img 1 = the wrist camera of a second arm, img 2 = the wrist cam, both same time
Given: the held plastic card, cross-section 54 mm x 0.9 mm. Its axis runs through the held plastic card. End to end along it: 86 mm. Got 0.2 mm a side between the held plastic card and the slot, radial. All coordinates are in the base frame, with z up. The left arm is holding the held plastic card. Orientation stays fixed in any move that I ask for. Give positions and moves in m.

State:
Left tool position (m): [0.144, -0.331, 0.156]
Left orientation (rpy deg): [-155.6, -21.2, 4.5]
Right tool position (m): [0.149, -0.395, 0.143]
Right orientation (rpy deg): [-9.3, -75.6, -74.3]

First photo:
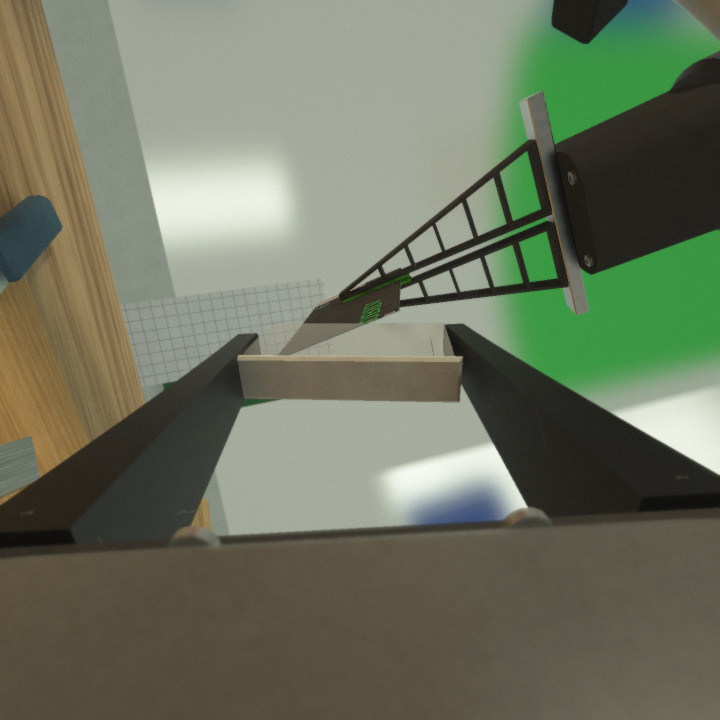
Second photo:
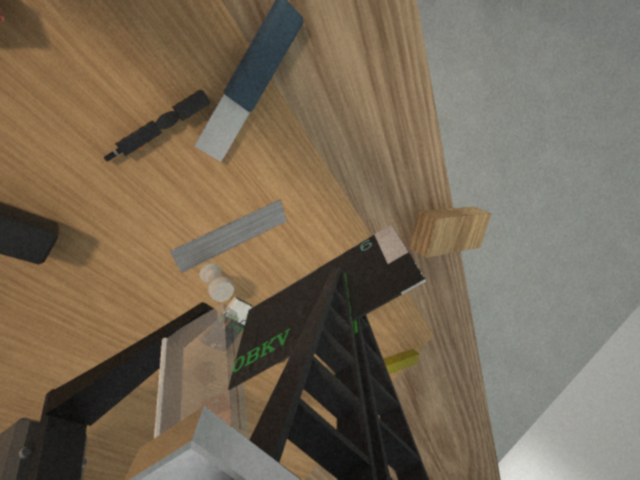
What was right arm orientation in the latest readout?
[-9.3, -75.6, -74.3]

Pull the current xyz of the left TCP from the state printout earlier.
[0.144, -0.331, 0.156]
